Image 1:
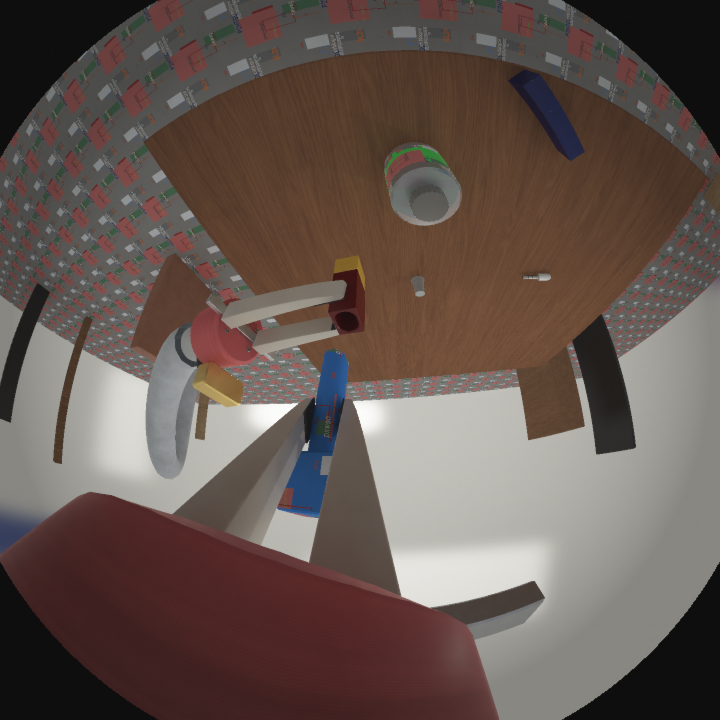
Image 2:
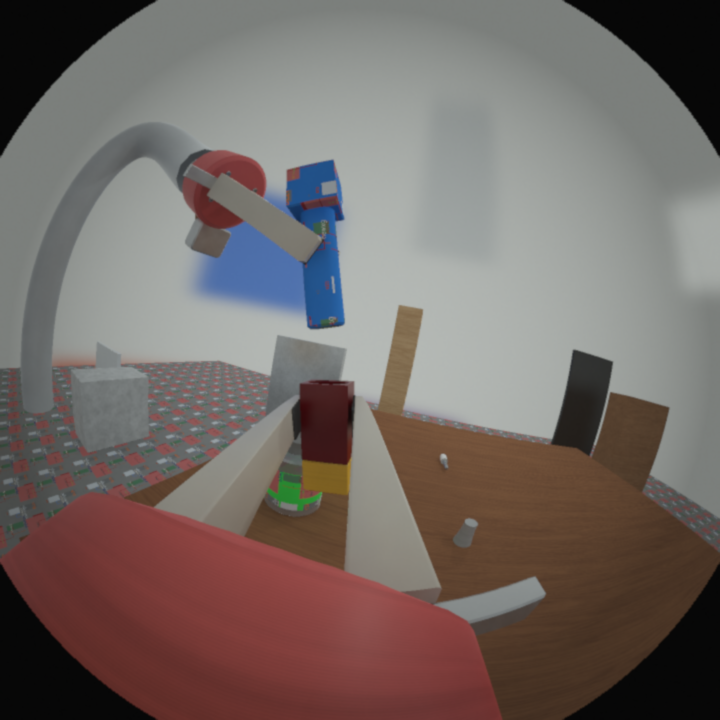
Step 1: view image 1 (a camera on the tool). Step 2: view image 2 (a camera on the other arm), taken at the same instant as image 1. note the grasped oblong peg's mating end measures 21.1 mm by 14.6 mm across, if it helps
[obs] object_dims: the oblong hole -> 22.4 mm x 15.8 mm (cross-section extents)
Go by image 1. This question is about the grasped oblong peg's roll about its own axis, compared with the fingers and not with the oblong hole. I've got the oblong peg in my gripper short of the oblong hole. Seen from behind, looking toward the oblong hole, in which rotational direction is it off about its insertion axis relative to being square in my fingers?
Counter-clockwise

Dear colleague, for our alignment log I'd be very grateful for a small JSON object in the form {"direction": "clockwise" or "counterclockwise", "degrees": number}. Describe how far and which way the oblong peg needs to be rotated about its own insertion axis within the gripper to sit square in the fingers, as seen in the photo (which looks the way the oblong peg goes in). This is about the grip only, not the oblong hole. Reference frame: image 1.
{"direction": "clockwise", "degrees": 17.2}

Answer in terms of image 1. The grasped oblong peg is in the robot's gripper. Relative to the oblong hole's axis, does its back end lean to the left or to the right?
left

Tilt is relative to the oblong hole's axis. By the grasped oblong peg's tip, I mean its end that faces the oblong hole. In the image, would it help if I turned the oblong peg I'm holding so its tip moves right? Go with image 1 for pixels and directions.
No
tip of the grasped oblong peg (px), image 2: [326, 327]
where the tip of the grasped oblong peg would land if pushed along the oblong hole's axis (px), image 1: [339, 323]

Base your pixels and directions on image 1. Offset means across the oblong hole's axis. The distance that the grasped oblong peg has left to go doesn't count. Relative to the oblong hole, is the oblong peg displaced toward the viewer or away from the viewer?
Away from the viewer

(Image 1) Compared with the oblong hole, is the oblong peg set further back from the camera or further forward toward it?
Further back
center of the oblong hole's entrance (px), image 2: [328, 382]
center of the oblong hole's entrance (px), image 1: [346, 322]
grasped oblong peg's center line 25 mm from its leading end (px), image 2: [322, 283]
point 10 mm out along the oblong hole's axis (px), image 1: [346, 332]
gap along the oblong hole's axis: 30.9 mm

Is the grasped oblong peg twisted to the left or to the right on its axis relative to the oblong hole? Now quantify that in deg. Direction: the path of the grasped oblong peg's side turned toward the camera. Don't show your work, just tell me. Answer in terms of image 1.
left, 3.4°
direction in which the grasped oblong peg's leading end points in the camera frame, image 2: [0.11, 0.99, 0.03]
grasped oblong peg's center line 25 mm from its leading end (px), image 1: [332, 388]

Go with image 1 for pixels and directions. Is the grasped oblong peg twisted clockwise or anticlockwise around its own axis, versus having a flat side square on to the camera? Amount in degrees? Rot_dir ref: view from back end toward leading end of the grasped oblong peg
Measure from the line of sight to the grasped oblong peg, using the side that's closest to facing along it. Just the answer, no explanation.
anticlockwise, 26.3°
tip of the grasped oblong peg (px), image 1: [336, 358]
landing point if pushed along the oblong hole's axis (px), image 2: [325, 383]

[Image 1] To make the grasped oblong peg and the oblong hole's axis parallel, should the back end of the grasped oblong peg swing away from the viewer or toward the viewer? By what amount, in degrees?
away, 6.5°

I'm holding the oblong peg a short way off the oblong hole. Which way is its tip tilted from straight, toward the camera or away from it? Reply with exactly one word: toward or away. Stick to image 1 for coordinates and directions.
away
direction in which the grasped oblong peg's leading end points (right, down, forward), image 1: [0.06, -0.77, 0.63]
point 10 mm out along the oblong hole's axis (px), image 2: [328, 364]
